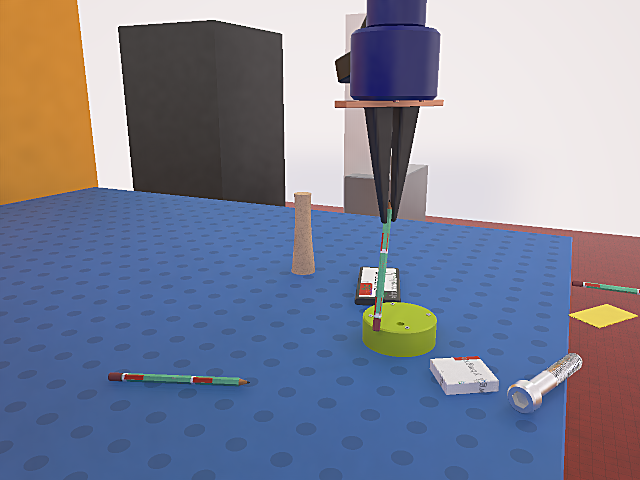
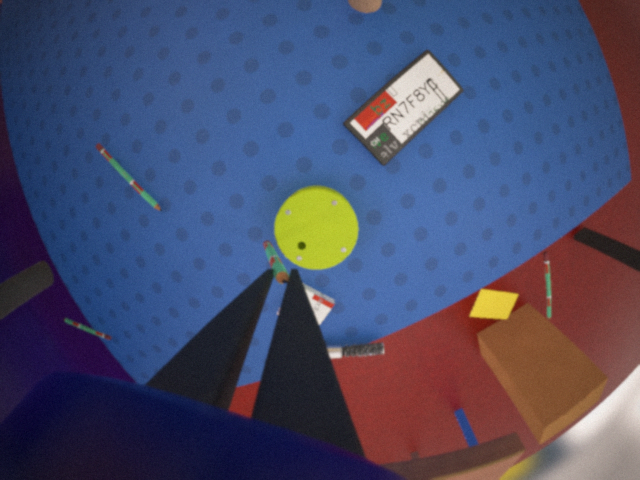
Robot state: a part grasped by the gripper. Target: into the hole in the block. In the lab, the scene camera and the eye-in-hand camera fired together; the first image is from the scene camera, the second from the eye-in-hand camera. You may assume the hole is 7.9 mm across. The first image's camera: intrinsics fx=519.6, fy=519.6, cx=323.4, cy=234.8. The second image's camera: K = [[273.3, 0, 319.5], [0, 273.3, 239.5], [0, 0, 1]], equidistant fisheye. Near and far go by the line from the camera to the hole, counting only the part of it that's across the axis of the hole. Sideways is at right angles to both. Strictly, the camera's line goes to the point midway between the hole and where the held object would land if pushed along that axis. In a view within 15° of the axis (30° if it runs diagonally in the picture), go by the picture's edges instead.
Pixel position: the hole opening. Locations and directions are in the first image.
(400, 323)
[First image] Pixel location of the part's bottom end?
(375, 330)
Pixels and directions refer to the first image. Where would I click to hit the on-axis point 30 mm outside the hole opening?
(401, 295)
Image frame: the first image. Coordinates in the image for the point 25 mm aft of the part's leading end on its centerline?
(378, 304)
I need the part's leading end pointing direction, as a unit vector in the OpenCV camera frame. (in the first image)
[-0.11, 0.99, -0.03]
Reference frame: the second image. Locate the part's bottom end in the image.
(267, 244)
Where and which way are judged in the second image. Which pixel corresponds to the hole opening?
(301, 245)
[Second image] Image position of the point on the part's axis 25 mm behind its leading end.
(268, 248)
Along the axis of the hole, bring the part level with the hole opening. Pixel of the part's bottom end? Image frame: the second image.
(267, 243)
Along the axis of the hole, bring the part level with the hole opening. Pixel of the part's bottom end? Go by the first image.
(375, 331)
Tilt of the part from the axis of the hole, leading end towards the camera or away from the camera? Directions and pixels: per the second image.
away
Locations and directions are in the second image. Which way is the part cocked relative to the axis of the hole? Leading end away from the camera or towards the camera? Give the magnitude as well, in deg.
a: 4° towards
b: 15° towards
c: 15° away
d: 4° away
c
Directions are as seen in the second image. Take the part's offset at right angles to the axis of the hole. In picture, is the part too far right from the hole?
No
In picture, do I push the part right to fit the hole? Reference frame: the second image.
Yes
